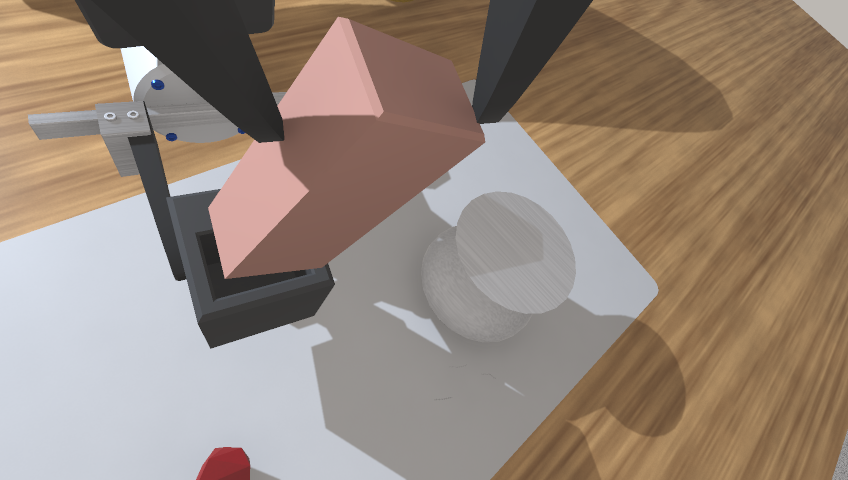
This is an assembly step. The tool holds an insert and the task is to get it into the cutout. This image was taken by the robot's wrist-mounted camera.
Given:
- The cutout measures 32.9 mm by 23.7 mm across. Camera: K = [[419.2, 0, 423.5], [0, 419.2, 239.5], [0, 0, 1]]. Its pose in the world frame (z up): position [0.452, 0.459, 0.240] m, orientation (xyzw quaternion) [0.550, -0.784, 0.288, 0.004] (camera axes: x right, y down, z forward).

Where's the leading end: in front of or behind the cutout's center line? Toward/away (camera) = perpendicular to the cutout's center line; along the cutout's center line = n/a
in front
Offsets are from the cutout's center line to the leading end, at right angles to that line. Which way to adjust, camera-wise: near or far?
Far.
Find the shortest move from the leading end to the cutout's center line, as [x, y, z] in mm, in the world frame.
[3.0, 1.8, 0.3]
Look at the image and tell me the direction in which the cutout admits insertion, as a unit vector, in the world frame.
[0.09, 0.01, -1.00]
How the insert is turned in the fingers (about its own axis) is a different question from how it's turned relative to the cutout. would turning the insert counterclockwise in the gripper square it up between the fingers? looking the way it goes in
no
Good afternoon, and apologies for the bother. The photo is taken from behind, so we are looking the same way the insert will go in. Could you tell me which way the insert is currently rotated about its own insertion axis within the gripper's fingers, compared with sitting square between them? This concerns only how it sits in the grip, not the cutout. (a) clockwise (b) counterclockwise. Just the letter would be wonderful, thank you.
b
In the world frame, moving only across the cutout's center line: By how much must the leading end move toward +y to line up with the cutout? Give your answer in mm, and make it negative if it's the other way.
1.8
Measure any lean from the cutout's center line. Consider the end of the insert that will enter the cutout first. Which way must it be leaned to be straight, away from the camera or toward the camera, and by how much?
Away from the camera, 7.0°
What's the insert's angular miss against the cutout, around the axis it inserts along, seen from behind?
1.9 degrees clockwise
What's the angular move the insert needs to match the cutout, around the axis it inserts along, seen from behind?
1.9 degrees counterclockwise
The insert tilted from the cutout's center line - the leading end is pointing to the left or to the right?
left
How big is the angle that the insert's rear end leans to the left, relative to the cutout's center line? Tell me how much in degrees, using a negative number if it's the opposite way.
-19.6
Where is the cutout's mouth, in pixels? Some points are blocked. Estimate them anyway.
(257, 254)
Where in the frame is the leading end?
(267, 241)
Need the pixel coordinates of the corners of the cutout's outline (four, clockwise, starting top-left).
(198, 234), (293, 215), (312, 272), (215, 298)
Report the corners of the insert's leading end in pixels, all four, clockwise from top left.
(211, 213), (300, 212), (316, 266), (226, 276)
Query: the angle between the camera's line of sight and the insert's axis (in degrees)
34.4
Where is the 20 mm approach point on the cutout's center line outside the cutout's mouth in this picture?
(258, 233)
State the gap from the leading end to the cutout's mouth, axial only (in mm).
19.2
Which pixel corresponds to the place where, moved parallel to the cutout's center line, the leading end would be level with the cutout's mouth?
(264, 260)
